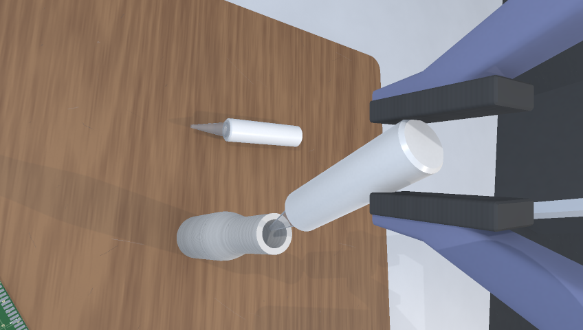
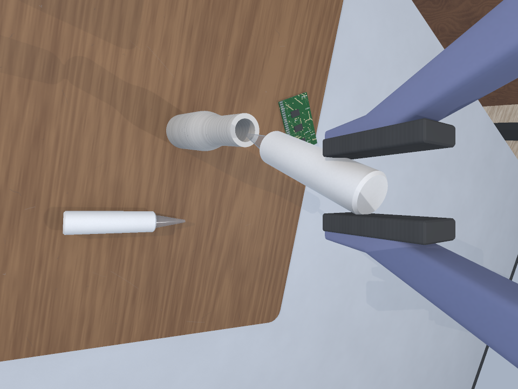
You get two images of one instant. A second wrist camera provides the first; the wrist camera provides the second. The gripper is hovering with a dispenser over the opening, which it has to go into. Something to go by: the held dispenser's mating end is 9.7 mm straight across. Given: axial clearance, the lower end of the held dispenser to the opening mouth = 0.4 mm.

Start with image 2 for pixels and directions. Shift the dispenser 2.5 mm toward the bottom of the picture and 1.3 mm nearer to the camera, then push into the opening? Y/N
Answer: No. That move goes the wrong way. Tilt the dispenser's tail end 13° toward the top of the picture, pivoting on its tip. Move the dispenser 2.5 mm toward the top of the picture and 1.3 mm nearer to the camera. Then guide it straight in.
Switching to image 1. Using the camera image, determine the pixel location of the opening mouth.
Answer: (274, 233)
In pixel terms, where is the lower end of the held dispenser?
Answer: (271, 228)
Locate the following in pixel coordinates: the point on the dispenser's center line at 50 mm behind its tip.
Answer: (346, 186)
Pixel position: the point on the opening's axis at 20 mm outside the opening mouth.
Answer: (302, 232)
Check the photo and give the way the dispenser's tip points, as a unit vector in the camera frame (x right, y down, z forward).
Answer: [-0.50, 0.38, 0.78]
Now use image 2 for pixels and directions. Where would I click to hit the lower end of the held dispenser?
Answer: (248, 135)
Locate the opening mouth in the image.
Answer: (245, 130)
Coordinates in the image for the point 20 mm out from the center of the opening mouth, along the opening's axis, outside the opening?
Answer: (267, 129)
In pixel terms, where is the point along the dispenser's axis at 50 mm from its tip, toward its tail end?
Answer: (309, 165)
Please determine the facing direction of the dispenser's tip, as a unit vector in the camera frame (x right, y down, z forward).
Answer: [-0.51, -0.38, 0.77]
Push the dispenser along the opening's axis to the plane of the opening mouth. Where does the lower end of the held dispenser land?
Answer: (247, 135)
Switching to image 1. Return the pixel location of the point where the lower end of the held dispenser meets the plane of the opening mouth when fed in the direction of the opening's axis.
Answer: (270, 228)
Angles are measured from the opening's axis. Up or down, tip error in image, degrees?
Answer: Down 13°
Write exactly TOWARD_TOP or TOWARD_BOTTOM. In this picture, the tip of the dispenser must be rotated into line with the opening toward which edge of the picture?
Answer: TOWARD_TOP
